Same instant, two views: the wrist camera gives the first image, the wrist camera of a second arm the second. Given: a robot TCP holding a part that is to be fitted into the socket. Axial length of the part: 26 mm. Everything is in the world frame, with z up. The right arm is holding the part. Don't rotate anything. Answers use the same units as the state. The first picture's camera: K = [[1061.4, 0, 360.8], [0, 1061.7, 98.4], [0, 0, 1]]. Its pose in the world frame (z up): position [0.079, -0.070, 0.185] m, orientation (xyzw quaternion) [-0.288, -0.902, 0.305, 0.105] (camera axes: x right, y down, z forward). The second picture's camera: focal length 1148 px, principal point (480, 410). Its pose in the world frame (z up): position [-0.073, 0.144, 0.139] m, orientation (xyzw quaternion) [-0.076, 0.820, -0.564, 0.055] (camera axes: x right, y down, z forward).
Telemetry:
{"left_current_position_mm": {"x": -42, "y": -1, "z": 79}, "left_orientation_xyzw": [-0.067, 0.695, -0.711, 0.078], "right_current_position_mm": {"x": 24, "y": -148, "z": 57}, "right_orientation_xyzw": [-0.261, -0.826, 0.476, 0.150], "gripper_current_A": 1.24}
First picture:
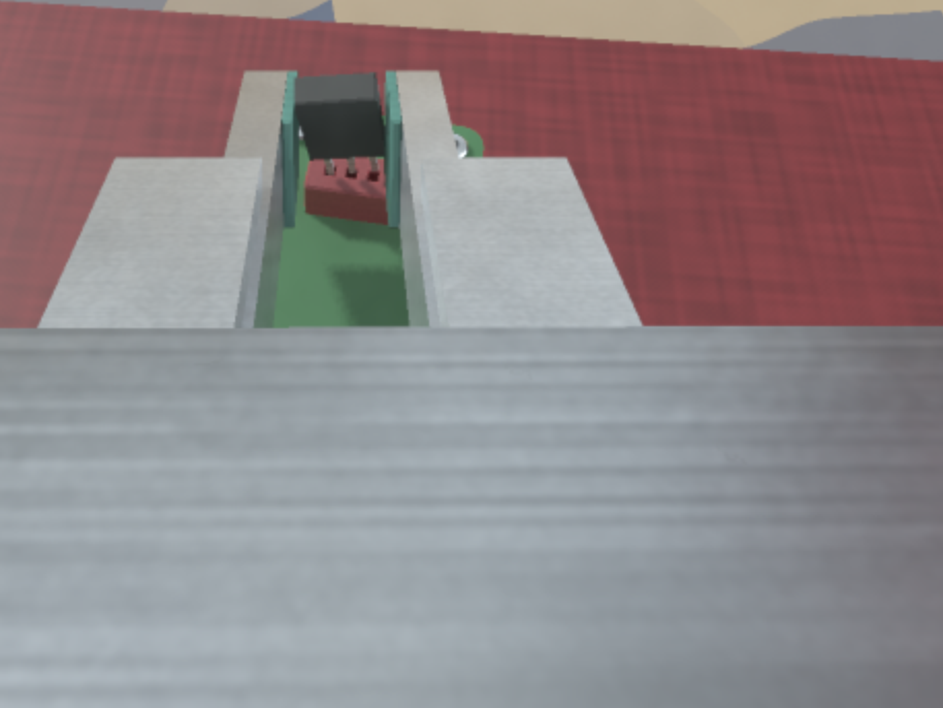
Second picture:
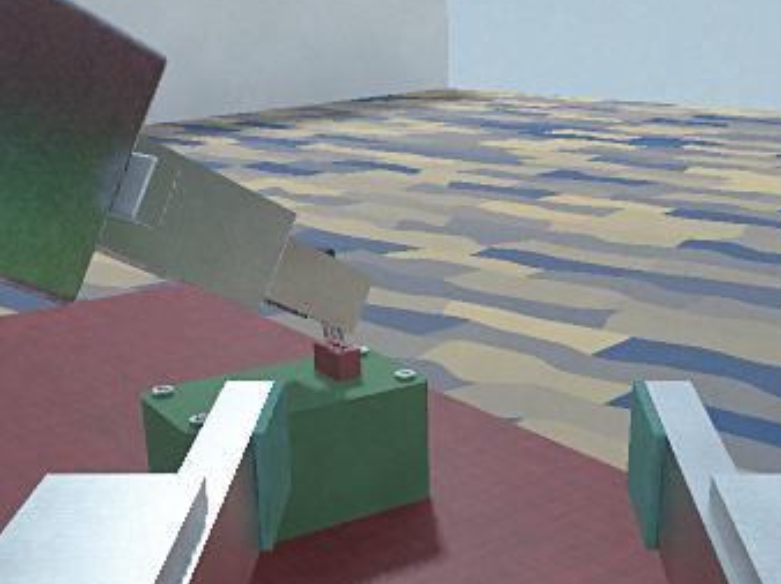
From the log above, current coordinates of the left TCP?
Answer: {"x": -42, "y": -1, "z": 79}
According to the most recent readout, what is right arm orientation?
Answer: [-0.261, -0.826, 0.476, 0.150]
